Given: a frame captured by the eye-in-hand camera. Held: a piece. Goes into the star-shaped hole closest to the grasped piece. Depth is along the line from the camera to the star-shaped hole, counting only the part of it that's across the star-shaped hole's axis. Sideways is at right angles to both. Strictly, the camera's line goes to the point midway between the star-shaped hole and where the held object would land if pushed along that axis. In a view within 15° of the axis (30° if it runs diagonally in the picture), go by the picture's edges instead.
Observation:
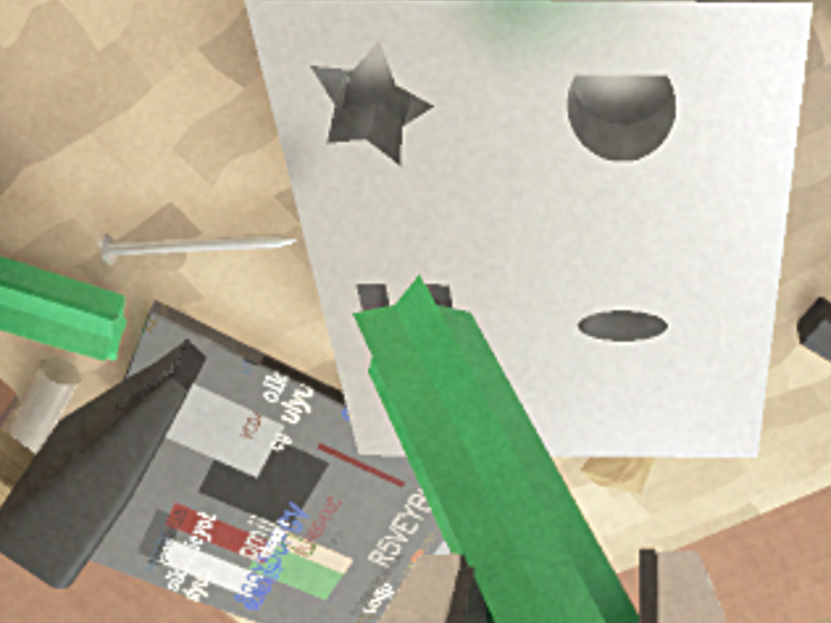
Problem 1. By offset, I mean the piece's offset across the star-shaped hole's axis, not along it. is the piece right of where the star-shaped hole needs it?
yes
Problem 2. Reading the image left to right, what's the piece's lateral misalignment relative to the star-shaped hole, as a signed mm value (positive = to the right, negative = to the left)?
+16 mm
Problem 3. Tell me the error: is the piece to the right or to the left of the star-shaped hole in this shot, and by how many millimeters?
To the right, 16 millimeters
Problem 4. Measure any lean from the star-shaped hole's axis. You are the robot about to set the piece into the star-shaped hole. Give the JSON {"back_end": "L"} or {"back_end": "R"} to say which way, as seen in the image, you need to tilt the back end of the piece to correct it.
{"back_end": "L"}
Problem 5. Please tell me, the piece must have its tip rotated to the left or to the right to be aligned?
To the right.
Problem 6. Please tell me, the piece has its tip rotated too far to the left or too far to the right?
Too far to the left.
